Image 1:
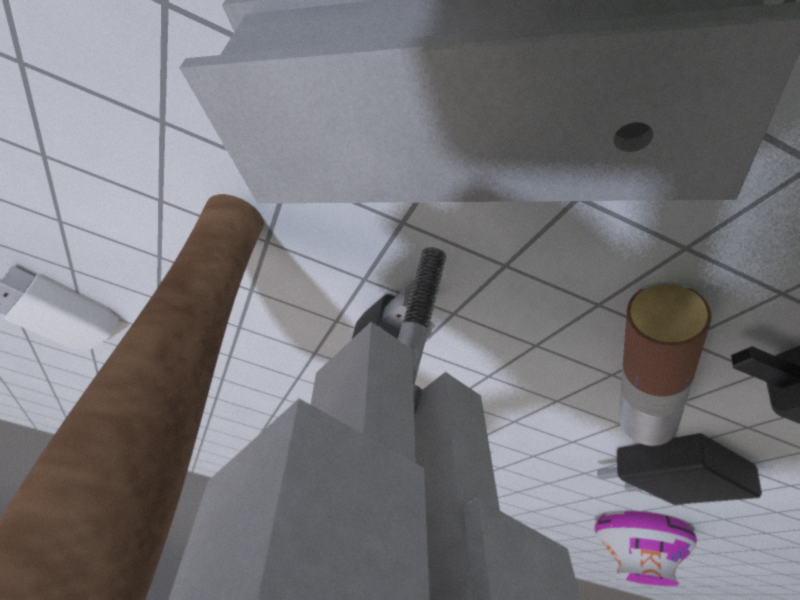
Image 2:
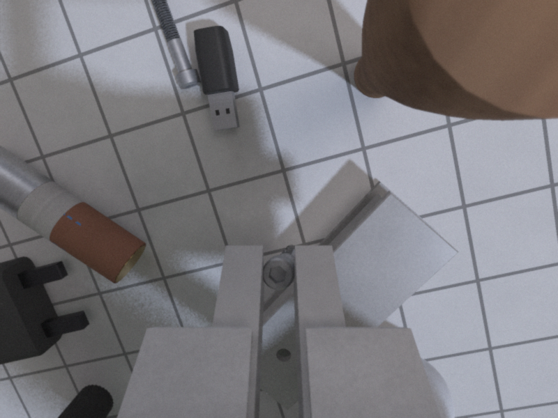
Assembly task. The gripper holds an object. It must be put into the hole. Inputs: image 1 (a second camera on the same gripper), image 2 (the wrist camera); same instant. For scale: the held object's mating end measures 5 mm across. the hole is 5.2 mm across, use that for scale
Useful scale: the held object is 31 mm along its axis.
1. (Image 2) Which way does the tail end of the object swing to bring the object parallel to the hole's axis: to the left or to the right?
right

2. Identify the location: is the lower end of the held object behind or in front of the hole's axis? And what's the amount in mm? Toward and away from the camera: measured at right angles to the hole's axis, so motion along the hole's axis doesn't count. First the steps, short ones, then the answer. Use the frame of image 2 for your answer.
Image 2: leading end at [291, 252], hole at [283, 355]
Image 1: leading end at [434, 253], hole at [633, 137]
Let g be the gap along the axis, d the offset away from image 2's camera, and s the offset to the right in image 2
s ≈ -2.3 mm
In image 2 it looks -30.4 mm out along the axis: 0.58 g + 0.81 d + 0.01 s = -30.4
In image 1 it looks 14.5 mm out along the axis: 0.64 g - 0.28 d - 0.71 s = 14.5
Solving: g = 2.8 mm, d = -39.5 mm
Final answer: 39.5 mm in front

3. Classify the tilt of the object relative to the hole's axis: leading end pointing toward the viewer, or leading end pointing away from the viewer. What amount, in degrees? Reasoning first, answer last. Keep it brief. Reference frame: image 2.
If it were straight, the object would be seen about 21° from end-on
It's seen about 12° from end-on
Its tail end leans 21 - 12 = 9° toward the viewer, so its leading end points away from the viewer
Final answer: 9° away
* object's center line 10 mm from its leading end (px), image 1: [422, 300]
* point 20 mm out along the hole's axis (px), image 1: [641, 246]
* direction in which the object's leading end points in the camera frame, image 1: [0.25, -0.89, 0.37]
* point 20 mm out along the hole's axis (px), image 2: [278, 396]
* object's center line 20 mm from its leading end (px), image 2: [283, 265]
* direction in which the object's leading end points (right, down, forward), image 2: [0.14, -0.06, 0.99]
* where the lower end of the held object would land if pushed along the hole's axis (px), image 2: [292, 249]
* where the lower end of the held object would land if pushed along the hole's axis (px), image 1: [436, 241]
